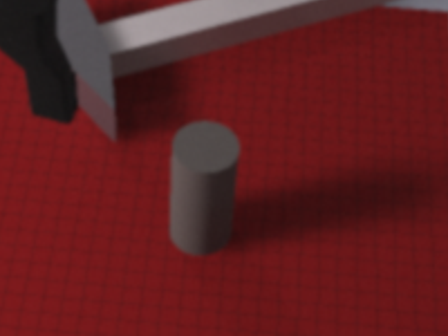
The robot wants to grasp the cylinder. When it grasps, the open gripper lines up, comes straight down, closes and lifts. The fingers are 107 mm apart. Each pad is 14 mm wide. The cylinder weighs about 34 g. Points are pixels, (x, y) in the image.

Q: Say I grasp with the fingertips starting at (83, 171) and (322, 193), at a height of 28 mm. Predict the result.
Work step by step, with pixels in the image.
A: Way in: clear.
The fingers overlap it by 33 mm from their tips.
Width at the pads: 27 mm
Once gripped, the pads press on it head-on.
Weight: about 34 g
Center of mass: (203, 190), 7 mm horizontally from the middle of where it's gripped
The pads can hold that.
Answer: It's held firmly, and lifts cleanly.
